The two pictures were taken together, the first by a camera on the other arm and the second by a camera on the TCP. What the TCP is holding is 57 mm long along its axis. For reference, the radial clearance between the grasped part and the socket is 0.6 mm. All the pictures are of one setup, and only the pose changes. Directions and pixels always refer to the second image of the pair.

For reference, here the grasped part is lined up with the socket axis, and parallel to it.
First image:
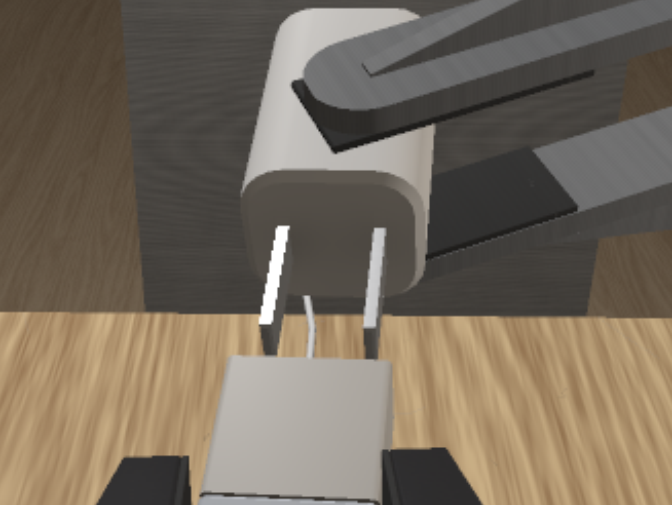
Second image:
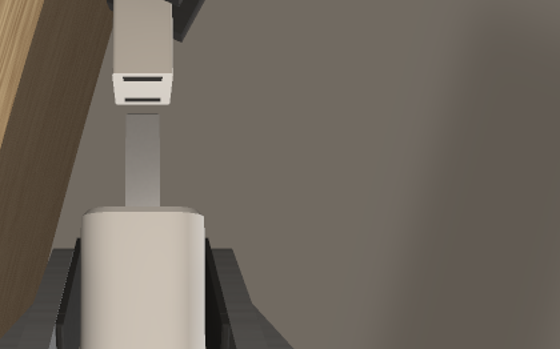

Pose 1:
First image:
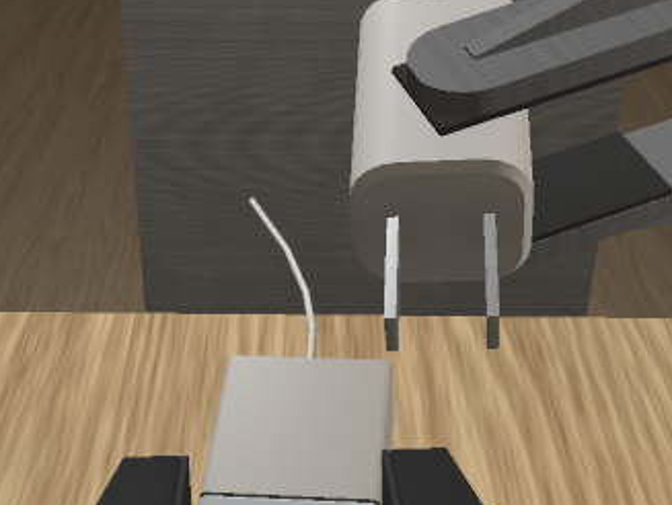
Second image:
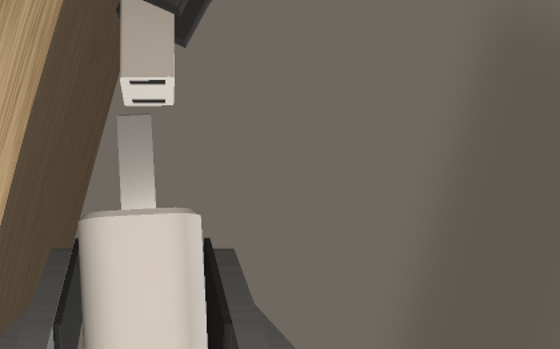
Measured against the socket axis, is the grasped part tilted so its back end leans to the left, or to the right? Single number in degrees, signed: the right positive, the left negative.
3.0
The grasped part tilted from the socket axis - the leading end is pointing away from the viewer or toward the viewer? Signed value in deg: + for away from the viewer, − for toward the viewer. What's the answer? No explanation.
-2.3
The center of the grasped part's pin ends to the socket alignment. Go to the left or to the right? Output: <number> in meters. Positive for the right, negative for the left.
0.003
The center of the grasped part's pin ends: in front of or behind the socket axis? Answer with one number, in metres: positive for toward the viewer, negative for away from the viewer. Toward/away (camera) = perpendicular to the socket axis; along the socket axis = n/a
0.015
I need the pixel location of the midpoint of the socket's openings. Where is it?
[148, 92]
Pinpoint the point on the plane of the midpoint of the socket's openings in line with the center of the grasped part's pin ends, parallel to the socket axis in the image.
[134, 68]
